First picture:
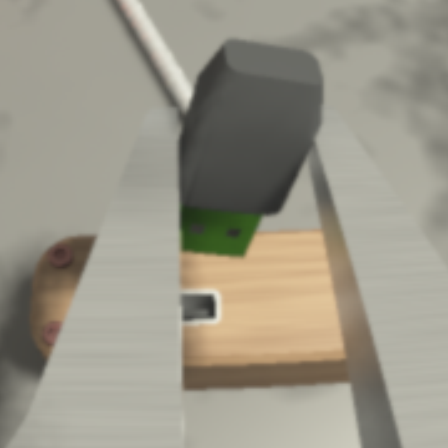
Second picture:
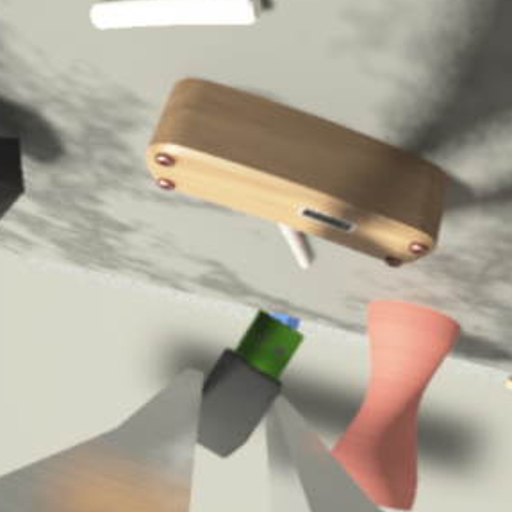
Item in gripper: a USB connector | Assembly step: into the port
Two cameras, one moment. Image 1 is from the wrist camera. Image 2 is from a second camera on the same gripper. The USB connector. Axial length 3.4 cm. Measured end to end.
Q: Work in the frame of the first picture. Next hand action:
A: Tilt the USB connector's back end 13° left and 15° towards the camera, pivoting on its tip. Move the USB connector 4 mm left. Then push it straight in.
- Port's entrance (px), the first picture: (181, 307)
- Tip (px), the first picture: (204, 243)
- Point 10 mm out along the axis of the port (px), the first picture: (180, 287)
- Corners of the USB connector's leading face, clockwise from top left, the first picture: (164, 228), (241, 236), (244, 259), (165, 251)
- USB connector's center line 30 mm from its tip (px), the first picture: (263, 89)
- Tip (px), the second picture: (282, 322)
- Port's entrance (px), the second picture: (327, 219)
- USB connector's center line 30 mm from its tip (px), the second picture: (214, 428)
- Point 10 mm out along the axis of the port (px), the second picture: (317, 257)
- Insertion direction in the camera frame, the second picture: [0.30, -0.95, 0.11]
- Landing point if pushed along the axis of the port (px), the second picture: (313, 214)
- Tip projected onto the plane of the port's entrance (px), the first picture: (201, 307)
